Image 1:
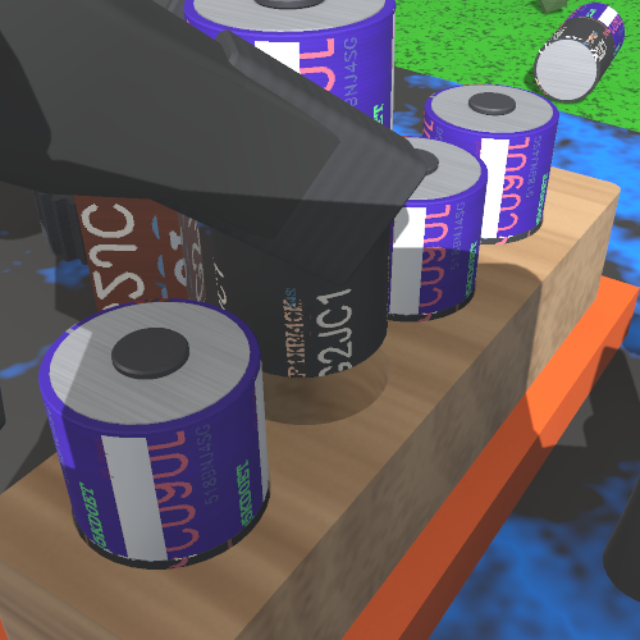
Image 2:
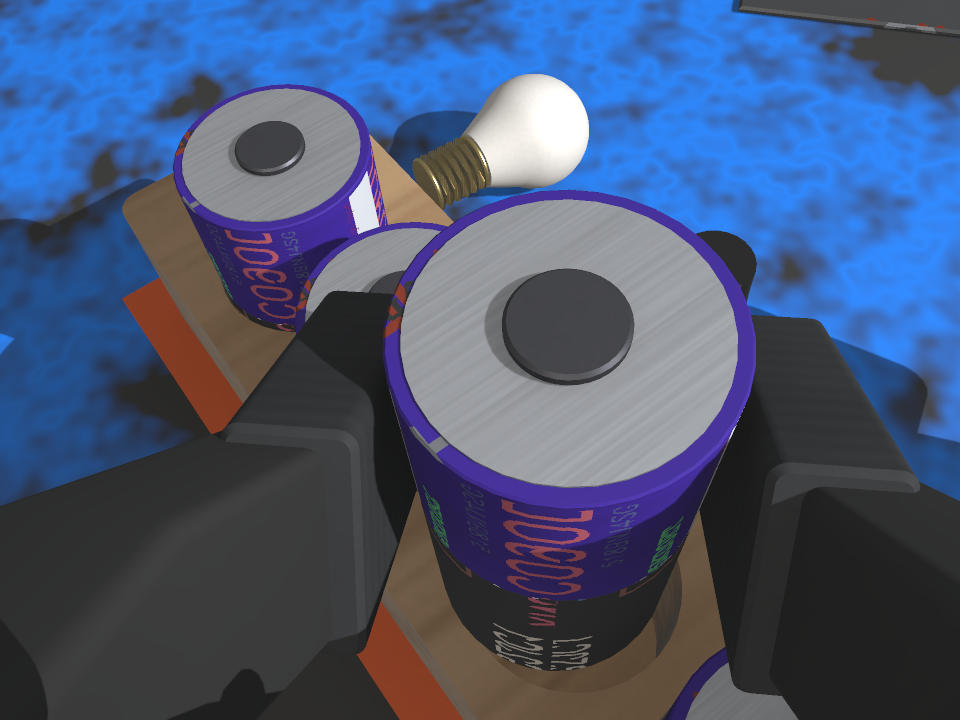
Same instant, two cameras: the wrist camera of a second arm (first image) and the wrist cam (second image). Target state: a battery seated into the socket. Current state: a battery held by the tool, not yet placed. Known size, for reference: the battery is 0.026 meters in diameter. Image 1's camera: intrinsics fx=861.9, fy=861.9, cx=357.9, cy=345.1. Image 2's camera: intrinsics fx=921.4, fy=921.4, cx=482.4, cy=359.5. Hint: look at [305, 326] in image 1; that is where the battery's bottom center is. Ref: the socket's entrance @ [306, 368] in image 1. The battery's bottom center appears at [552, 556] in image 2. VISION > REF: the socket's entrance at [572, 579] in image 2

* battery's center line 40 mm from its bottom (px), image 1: [293, 79]
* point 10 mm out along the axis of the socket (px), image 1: [305, 318]
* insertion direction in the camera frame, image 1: [-0.02, 0.79, 0.61]
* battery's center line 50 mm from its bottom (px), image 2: [567, 330]
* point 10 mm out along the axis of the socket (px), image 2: [575, 552]
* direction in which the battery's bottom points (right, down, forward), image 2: [0.05, 0.50, 0.86]
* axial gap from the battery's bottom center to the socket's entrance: 6 mm
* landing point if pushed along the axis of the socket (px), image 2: [551, 574]
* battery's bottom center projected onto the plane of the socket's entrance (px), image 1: [306, 359]
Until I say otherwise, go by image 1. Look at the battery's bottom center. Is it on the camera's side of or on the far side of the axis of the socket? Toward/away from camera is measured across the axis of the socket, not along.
far side
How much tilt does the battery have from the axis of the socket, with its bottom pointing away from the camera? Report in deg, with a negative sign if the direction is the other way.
0
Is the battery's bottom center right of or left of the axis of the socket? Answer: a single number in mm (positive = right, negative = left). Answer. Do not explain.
0
